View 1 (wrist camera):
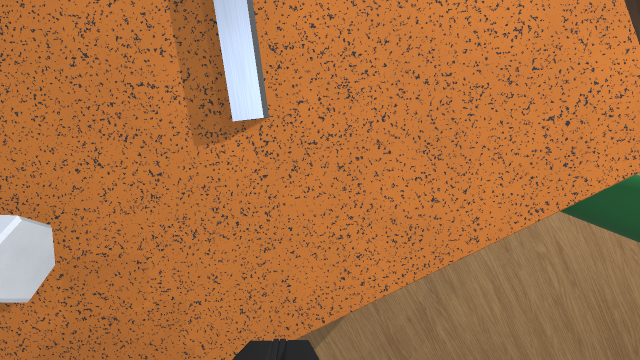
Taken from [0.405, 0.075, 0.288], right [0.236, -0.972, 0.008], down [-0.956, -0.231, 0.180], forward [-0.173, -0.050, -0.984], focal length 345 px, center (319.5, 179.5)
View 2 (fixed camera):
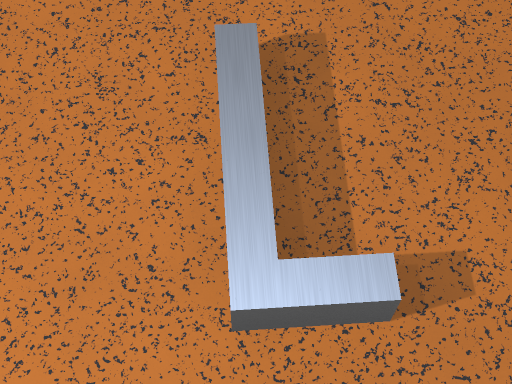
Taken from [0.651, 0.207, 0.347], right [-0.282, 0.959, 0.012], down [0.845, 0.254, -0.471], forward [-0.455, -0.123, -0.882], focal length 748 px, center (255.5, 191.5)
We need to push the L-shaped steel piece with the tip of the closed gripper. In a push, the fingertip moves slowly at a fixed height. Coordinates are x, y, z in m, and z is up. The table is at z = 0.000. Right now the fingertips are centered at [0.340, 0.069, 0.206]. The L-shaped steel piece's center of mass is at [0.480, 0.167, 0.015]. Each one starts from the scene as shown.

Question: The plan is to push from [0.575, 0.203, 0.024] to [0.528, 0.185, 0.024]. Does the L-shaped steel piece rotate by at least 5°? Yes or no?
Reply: No

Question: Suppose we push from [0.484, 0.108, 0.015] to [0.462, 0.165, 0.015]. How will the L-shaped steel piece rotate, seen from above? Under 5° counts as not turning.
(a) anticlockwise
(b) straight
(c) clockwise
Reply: c

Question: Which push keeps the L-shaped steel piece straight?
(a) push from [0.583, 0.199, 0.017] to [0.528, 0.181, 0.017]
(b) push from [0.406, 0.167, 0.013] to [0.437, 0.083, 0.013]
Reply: (a)

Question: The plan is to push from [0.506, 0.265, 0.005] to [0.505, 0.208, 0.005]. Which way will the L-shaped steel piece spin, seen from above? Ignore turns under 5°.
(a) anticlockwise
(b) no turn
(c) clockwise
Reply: c

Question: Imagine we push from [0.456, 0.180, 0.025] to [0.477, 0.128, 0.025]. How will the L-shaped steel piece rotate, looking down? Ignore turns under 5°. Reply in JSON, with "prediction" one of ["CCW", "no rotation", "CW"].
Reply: {"prediction": "CCW"}
